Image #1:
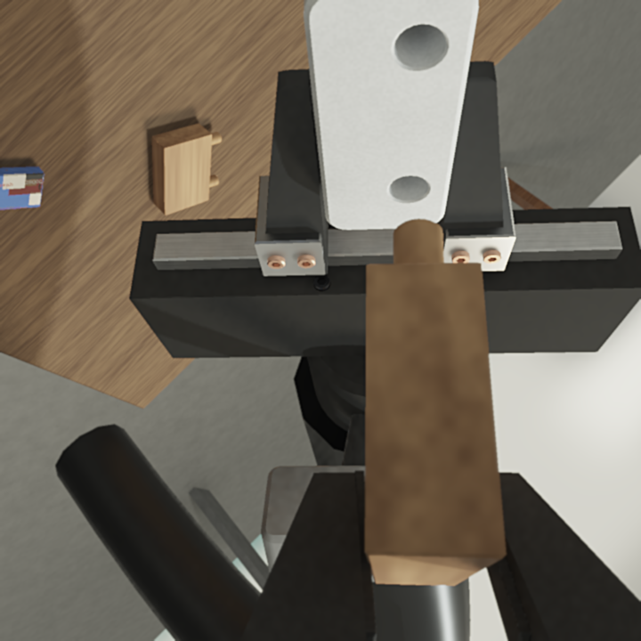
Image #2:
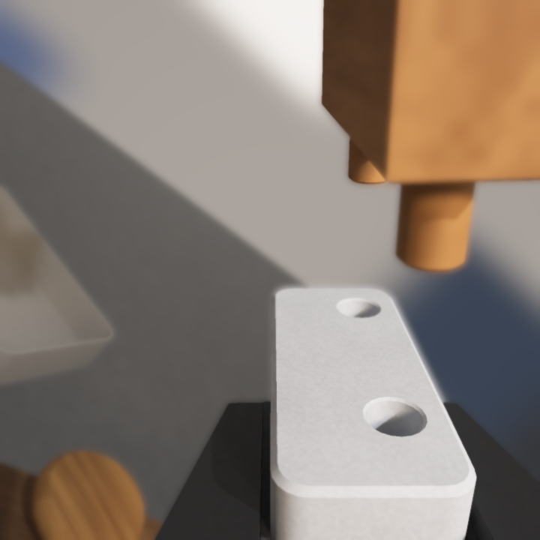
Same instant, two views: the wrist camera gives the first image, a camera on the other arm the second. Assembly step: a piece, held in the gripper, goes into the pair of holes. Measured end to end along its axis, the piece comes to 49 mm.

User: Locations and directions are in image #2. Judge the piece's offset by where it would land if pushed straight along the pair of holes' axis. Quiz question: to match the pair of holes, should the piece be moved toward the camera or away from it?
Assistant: Away from it

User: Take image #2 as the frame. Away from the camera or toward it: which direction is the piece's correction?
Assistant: Away from the camera.

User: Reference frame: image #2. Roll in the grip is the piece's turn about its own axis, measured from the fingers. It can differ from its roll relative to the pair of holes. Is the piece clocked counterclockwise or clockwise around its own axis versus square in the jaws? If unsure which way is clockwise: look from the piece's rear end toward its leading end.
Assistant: Counterclockwise

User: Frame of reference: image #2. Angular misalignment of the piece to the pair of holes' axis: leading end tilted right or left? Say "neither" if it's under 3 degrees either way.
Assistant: neither

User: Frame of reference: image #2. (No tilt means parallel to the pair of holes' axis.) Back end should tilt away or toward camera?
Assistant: away

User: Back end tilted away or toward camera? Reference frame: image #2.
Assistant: toward

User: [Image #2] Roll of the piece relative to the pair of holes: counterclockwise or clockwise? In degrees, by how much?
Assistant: 1 degree counterclockwise
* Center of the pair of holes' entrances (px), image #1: [413, 128]
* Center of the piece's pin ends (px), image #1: [413, 286]
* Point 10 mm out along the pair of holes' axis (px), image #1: [416, 170]
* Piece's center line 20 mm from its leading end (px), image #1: [416, 390]
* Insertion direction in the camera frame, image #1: [0.01, -0.89, 0.45]
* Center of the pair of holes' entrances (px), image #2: [373, 352]
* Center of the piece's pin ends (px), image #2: [392, 211]
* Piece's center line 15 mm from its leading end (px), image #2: [400, 102]
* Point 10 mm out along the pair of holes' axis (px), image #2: [377, 302]
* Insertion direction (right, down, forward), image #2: [0.00, 0.92, 0.39]
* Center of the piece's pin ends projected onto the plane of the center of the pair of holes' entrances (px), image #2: [377, 381]
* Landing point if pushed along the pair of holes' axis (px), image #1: [406, 161]

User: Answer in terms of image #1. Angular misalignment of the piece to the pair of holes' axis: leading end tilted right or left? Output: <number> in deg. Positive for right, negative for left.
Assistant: 1

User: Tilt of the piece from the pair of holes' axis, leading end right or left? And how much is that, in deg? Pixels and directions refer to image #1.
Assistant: 1 degree right
